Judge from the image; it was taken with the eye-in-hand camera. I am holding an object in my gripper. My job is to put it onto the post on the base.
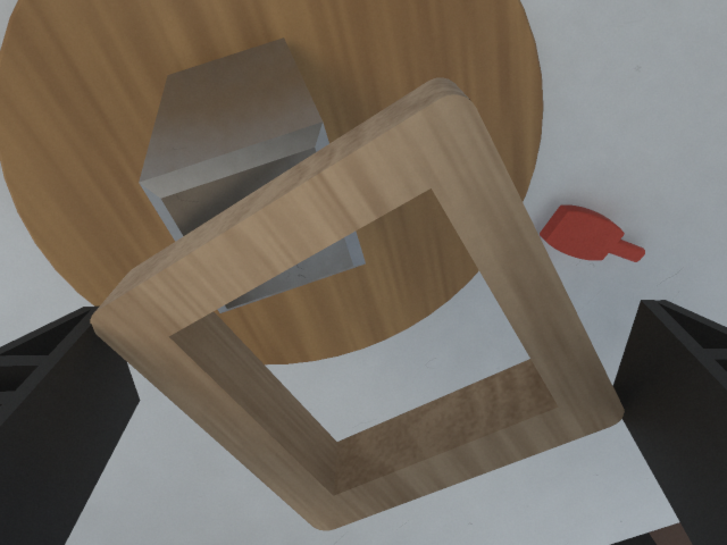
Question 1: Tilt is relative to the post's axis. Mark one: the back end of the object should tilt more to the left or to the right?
right
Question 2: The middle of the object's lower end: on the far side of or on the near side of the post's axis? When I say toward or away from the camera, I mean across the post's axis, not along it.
Far side
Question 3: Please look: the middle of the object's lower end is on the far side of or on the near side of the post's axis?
Far side
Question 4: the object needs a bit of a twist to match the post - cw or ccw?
cw
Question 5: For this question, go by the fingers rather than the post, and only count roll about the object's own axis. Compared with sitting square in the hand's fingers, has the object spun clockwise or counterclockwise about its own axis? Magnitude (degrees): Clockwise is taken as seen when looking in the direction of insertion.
Counterclockwise, 31°
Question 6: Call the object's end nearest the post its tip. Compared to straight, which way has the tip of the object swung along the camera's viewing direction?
Away from the camera
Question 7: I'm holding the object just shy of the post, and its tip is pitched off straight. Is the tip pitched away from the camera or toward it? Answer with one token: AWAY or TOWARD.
AWAY
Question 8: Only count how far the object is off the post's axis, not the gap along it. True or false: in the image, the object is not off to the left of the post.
True
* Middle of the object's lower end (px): (371, 325)
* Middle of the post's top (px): (266, 235)
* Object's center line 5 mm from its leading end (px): (372, 347)
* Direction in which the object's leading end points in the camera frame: [0.01, -0.51, 0.86]
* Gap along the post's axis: 9.9 mm
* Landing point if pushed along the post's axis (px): (356, 282)
